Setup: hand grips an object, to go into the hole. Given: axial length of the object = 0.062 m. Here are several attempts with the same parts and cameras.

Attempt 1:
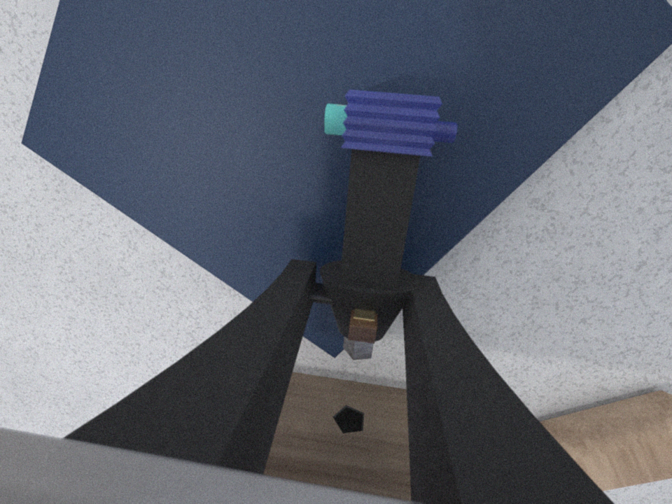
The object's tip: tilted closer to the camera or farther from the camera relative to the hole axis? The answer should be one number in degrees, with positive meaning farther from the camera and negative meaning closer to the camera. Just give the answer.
0

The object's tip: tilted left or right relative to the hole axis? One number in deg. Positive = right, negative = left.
0
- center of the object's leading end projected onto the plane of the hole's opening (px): (349, 420)

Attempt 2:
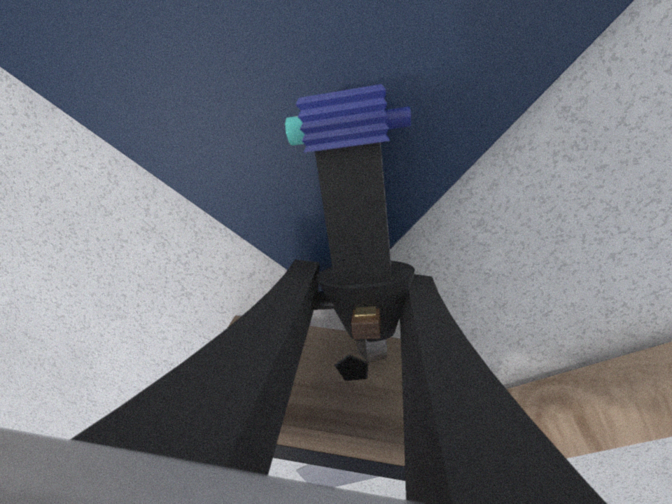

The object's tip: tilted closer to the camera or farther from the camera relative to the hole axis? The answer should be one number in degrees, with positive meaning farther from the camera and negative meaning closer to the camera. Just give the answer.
-5

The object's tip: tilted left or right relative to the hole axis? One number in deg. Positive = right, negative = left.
13
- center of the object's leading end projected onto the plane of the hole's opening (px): (370, 374)

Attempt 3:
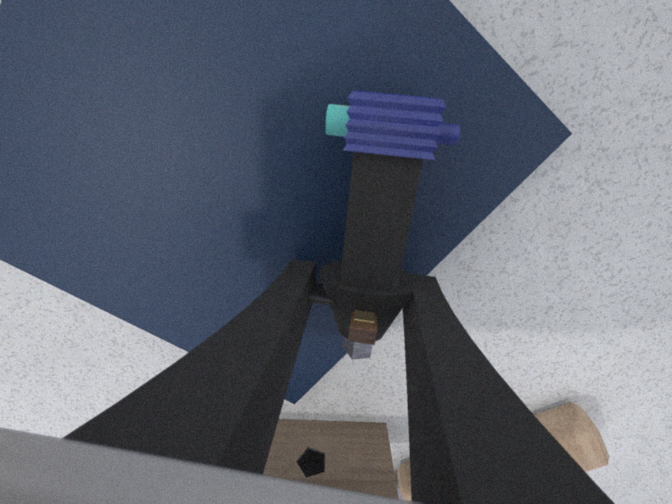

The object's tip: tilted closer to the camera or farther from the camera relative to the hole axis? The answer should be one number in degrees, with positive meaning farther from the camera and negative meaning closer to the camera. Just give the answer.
0

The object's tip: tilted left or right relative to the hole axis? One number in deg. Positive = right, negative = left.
0
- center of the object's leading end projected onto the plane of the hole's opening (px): (342, 458)

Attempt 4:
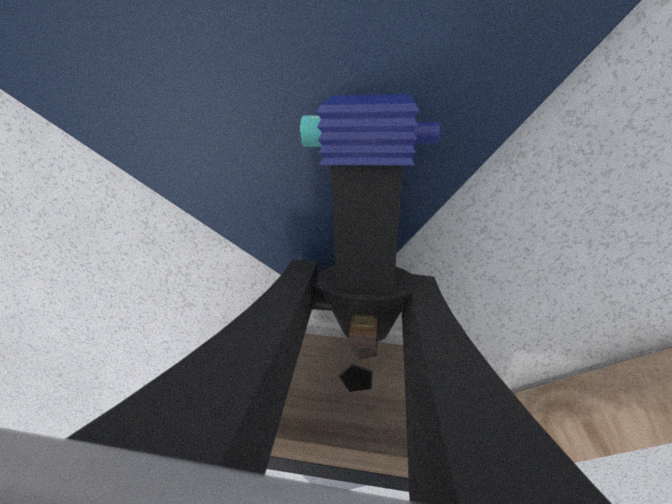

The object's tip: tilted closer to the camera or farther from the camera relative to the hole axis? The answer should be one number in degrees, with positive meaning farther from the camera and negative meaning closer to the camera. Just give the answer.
4

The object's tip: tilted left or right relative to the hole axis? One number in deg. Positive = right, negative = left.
4
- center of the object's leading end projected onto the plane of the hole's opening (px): (362, 369)

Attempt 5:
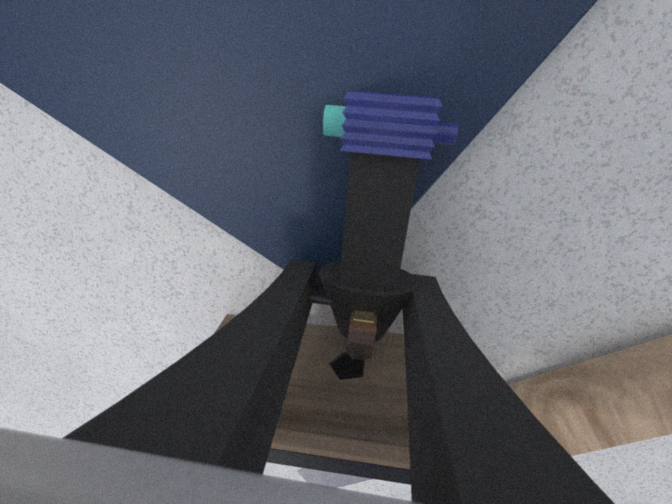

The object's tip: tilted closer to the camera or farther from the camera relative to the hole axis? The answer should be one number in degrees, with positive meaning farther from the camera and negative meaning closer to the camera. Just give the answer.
-1

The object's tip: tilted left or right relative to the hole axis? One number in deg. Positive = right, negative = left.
-2
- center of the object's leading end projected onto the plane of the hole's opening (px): (357, 357)

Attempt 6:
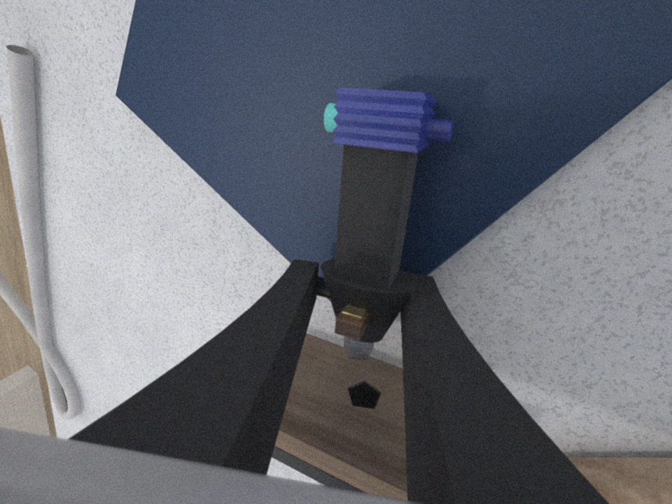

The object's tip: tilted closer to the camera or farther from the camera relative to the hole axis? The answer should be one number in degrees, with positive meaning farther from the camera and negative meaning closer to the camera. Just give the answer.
-3

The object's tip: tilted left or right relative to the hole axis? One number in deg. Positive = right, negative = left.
1
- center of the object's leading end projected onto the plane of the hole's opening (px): (352, 392)

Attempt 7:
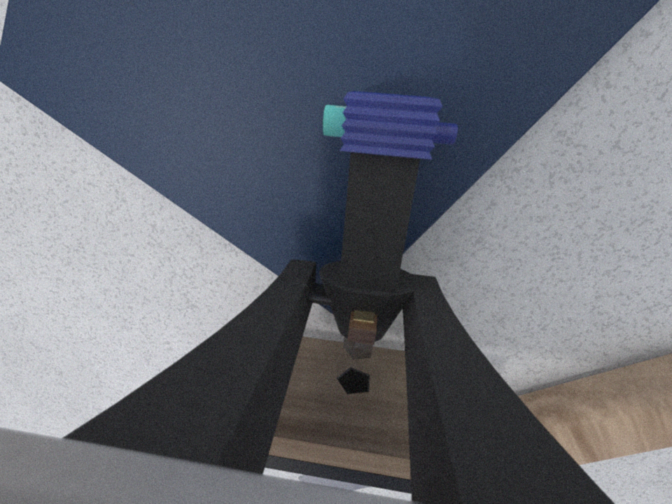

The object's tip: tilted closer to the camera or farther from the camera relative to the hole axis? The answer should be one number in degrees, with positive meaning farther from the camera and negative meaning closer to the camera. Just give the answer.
0

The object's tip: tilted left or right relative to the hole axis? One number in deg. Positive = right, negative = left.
0
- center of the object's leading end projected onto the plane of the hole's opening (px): (354, 380)
